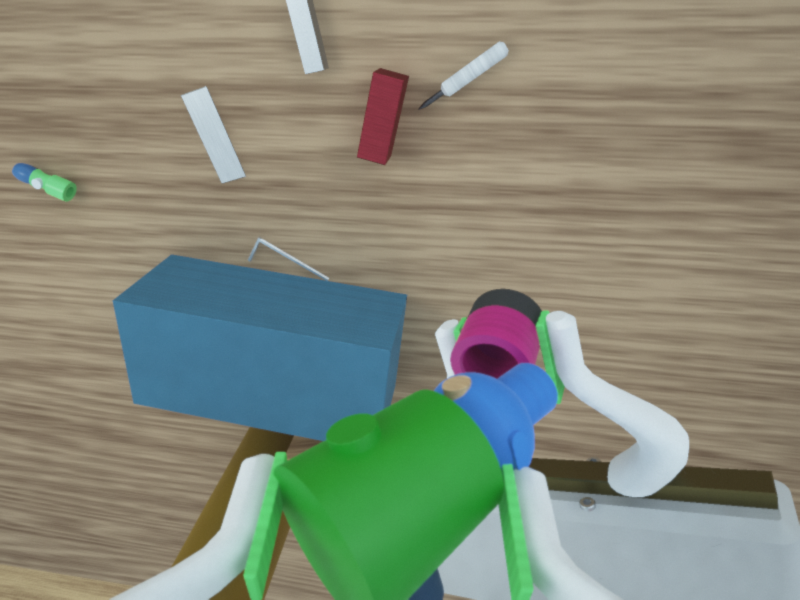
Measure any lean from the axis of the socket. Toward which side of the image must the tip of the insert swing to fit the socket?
Left
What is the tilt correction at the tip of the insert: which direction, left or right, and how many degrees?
Left, 28°
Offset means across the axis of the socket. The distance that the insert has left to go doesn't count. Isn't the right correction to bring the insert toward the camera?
No
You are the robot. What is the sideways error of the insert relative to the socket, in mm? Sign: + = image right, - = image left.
+13.1 mm
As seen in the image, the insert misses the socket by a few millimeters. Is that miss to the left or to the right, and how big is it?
To the right, 13.1 mm
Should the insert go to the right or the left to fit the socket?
It should go to the left.
